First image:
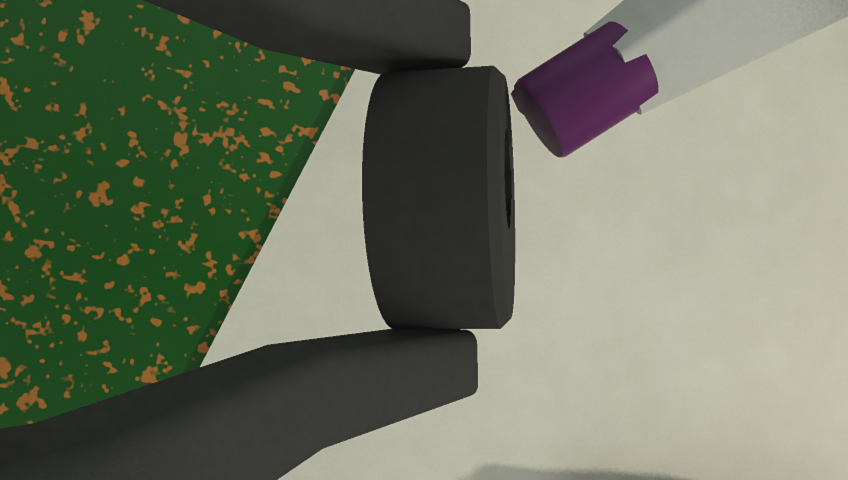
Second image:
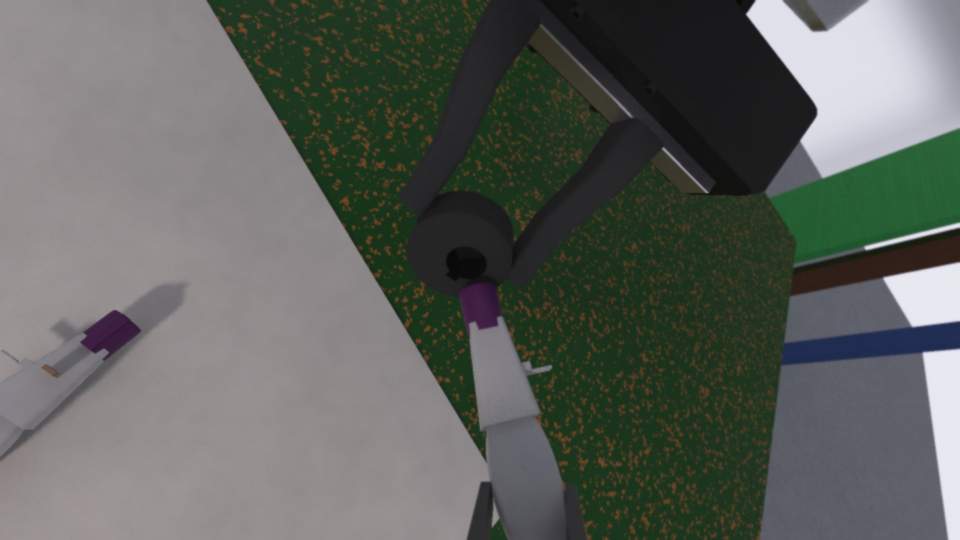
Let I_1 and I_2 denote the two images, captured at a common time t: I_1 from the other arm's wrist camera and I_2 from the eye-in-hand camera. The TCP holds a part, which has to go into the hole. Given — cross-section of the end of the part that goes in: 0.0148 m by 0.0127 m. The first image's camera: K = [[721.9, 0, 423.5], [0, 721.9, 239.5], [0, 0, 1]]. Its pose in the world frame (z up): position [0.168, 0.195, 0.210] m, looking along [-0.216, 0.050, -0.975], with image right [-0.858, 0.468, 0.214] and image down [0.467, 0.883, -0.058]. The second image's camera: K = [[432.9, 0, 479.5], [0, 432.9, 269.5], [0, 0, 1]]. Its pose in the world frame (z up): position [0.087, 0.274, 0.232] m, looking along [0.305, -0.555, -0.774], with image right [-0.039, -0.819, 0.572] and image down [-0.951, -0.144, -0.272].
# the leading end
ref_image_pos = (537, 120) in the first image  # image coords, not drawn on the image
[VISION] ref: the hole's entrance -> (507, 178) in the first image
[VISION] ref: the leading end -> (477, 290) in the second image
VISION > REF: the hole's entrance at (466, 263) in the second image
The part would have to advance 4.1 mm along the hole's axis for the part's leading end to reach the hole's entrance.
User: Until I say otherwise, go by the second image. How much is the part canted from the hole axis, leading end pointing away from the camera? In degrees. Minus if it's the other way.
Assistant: -24
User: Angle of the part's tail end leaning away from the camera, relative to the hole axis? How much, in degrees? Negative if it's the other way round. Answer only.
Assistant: 24
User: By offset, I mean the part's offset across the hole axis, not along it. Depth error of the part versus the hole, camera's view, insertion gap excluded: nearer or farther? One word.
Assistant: farther
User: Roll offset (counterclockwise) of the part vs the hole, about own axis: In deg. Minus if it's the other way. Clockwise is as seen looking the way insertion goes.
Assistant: 38
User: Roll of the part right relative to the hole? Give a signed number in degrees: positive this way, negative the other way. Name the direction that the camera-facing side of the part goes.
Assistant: -38
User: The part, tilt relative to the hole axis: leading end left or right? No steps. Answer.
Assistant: Left
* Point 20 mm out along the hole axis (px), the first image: (661, 173)
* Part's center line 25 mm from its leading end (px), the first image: (688, 24)
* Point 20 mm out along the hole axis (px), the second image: (457, 303)
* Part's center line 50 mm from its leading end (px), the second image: (515, 446)
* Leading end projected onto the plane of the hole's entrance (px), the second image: (478, 283)
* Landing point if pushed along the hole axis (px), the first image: (508, 122)
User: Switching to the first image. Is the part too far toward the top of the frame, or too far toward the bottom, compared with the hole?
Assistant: Too far toward the top
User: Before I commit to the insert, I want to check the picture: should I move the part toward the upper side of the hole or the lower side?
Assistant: Move it toward the lower side in the picture.
